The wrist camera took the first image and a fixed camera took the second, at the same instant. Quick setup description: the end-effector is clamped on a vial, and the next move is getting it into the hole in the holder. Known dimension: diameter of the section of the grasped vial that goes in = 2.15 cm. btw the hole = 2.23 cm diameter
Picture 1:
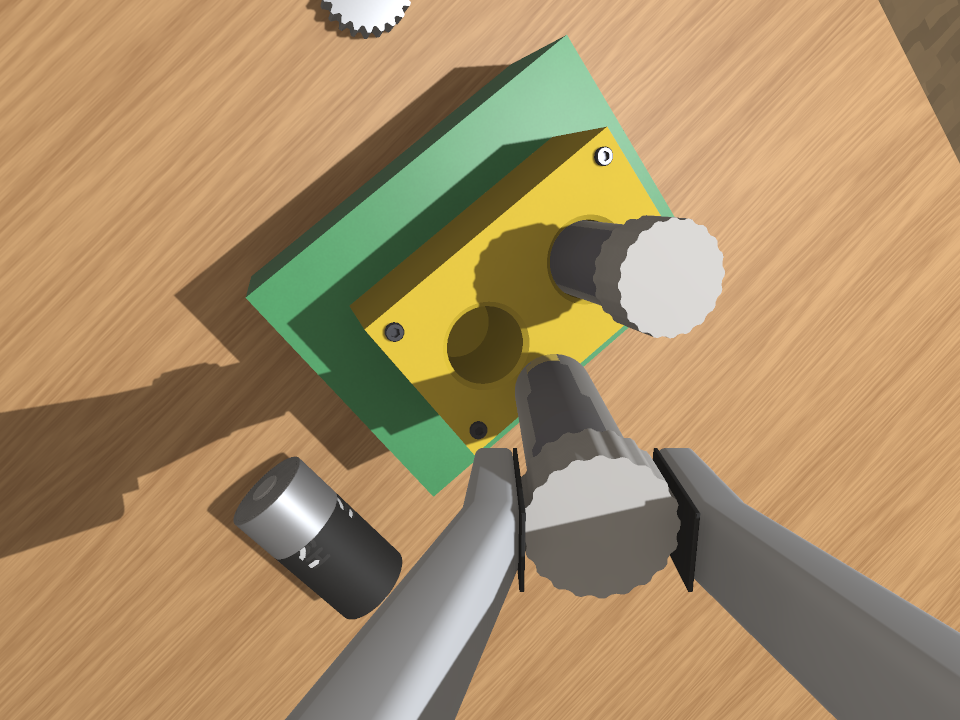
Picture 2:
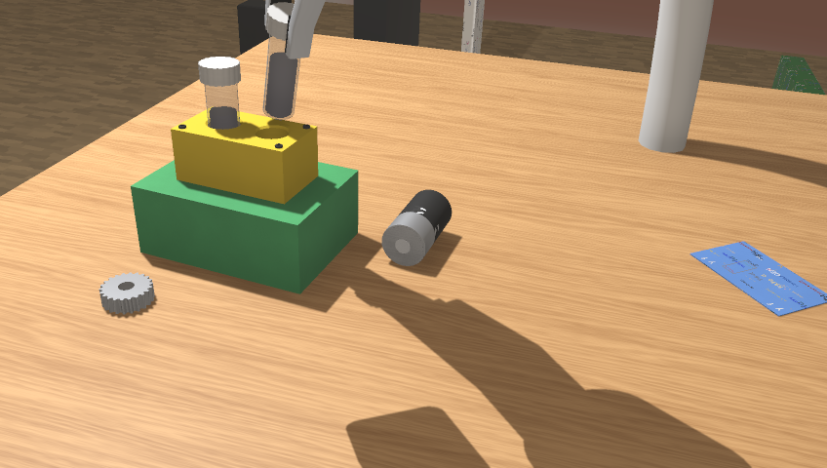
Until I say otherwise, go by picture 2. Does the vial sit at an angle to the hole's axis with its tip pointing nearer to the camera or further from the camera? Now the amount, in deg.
15° further
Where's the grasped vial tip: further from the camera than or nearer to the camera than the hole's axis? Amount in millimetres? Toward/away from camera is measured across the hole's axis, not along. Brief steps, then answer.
Picture 2: tip at [278, 111], hole at [271, 131]
Picture 1: tip at [553, 390], hole at [487, 346]
Let g be the gap along the axis, d the offset away from picture 2's camera, and s the offset to the right in picture 2
s ≈ 5.0 mm
In picture 2 it looks 13.8 mm out along the axis: 0.93 g + 0.37 d = 13.8
In picture 1 it looks 22.1 mm out along the axis: 0.37 g + 0.89 d + 0.27 s = 22.1
Solving: g = 6.7 mm, d = 20.5 mm
=> 20.5 mm further
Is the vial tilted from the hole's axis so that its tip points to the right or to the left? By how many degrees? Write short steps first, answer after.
Tip at [278, 111]
50 mm back along its center line: [284, 49]
If it were straight, that would be at [275, 40]
The difference has a component of 9.2 px to the right
At about 1.54 px/mm, that's 9.2 / 1.54 = 6.0 mm
Its tail end leans asin(6.0 / 50) = 7° that way, so its tip points to the left
=> 7° left
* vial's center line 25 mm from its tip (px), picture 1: [563, 421]
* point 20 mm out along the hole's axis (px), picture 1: [511, 364]
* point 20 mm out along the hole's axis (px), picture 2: [270, 103]
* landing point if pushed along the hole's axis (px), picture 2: [278, 120]
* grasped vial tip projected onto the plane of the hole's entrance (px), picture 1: [544, 383]
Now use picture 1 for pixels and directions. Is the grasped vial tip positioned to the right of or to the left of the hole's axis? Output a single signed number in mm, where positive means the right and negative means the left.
+17.3
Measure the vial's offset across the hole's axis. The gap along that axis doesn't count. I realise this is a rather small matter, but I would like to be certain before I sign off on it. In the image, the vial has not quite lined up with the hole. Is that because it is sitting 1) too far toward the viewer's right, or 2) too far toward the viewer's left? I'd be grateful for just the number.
1
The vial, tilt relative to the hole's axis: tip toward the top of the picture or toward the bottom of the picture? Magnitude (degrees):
1° up
